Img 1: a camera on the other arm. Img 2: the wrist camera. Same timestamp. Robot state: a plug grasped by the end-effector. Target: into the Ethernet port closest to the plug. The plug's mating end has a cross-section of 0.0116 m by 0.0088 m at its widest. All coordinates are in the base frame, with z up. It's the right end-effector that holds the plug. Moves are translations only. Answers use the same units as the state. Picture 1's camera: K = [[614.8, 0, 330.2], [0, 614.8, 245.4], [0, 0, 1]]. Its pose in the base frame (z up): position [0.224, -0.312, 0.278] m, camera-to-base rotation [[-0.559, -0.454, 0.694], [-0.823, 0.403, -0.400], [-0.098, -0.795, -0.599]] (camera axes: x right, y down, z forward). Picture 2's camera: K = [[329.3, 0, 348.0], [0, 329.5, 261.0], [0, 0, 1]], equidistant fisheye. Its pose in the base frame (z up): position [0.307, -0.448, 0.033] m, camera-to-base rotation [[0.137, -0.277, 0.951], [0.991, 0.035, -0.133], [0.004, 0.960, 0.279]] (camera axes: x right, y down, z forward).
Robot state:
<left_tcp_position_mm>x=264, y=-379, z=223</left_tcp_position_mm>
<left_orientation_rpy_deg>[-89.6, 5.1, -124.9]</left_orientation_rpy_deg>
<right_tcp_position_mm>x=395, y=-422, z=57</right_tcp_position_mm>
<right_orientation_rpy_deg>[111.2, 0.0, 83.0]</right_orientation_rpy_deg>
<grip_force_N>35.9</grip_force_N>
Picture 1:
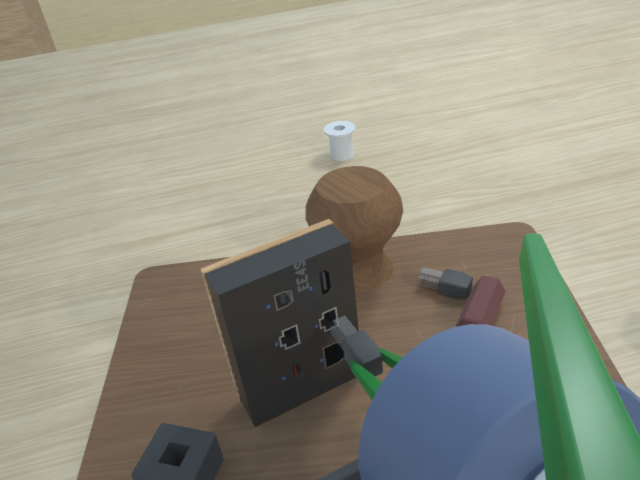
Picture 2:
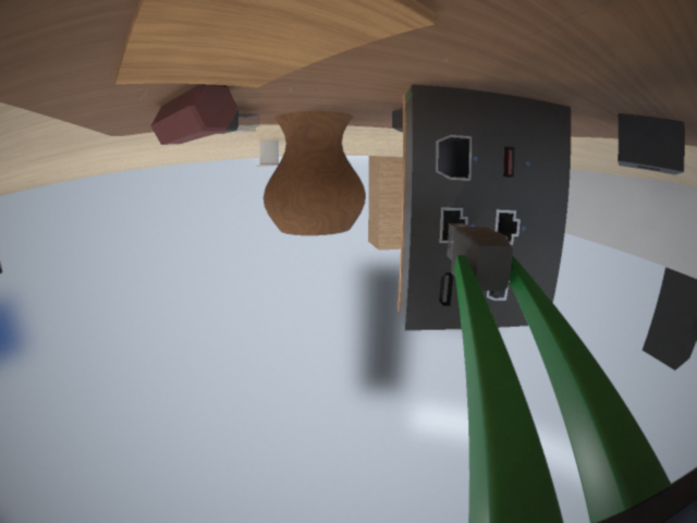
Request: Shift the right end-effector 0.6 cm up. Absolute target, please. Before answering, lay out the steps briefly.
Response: Now at x=395, y=-422, z=57
Move by x=0, y=0, z=6
x: 395 + 0 = 395
y: -422 + 0 = -422
z: 57 + 6 = 63
Answer: x=395, y=-422, z=63
